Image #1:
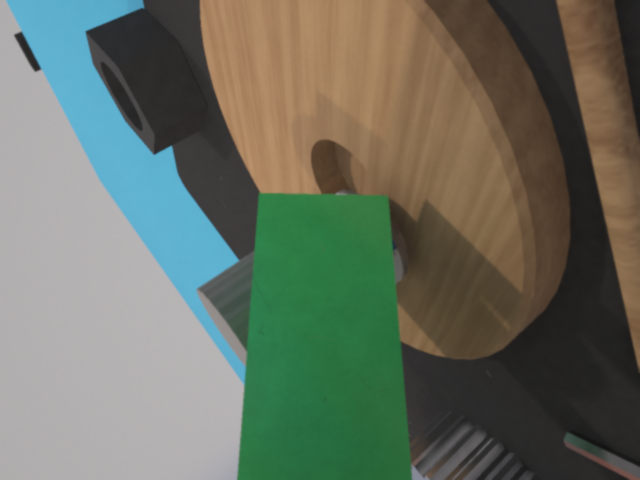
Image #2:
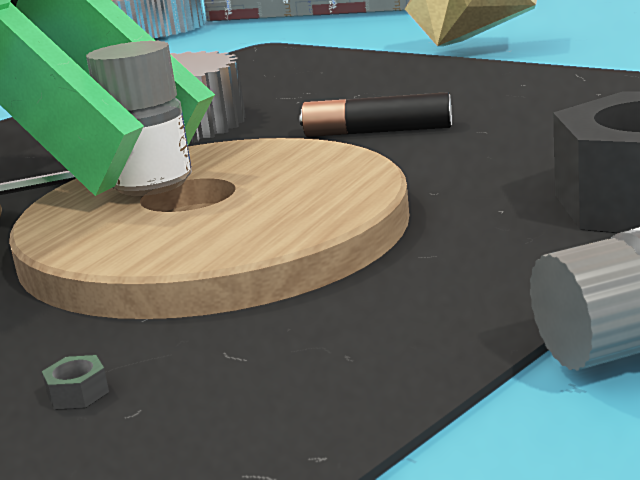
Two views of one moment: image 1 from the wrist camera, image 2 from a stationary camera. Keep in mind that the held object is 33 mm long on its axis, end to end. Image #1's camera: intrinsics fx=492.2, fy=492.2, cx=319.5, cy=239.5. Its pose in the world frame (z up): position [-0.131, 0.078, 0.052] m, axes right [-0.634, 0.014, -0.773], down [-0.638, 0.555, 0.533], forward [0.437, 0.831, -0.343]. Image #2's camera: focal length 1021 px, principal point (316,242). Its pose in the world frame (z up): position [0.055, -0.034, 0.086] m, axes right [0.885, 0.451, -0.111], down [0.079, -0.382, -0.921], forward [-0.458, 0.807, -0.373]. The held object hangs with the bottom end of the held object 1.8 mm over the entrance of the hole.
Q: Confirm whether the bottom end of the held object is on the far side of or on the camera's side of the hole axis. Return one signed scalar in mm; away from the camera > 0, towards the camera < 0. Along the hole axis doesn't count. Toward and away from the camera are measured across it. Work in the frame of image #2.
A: 6.7
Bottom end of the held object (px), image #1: (376,231)
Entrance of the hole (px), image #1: (347,191)
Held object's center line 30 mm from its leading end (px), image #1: (244,325)
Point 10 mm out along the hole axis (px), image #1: (307,218)
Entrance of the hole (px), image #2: (187,194)
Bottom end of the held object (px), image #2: (152,184)
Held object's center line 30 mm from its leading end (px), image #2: (129,63)
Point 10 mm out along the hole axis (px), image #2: (181,154)
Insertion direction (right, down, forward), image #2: [0.11, 0.92, 0.37]
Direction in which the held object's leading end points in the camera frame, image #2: [0.11, 0.92, 0.37]
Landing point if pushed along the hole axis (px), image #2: (153,191)
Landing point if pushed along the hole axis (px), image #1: (383,226)
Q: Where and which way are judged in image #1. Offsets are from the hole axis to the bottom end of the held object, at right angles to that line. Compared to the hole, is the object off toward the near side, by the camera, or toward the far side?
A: Toward the near side, 4.5 mm.
